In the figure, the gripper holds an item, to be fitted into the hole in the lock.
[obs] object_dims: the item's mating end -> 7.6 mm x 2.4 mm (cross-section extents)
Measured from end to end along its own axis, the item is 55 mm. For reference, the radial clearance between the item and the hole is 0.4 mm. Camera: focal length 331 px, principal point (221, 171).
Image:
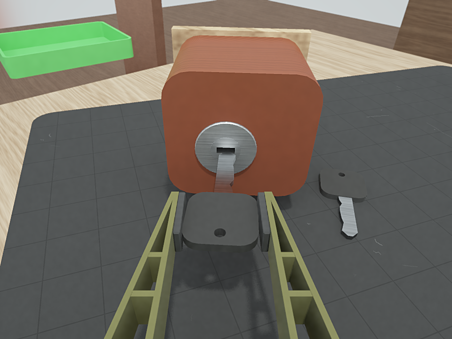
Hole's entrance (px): (225, 150)
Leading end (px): (227, 153)
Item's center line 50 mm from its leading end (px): (220, 235)
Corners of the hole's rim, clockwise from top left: (216, 147), (235, 147), (234, 153), (216, 152)
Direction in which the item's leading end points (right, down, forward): [0.07, -0.59, 0.80]
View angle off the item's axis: 33°

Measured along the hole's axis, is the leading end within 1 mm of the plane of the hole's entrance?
Yes
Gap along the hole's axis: 0.2 mm
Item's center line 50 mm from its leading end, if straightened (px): (225, 235)
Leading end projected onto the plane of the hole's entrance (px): (227, 153)

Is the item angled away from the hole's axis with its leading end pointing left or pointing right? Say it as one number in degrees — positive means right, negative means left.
2

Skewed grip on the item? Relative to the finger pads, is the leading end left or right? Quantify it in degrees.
Right, 4°

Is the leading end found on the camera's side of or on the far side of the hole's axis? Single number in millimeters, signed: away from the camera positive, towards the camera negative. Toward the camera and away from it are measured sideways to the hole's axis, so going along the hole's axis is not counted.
1.6

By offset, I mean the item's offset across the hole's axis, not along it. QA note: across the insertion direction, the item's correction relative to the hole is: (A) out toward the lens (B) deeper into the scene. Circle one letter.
A
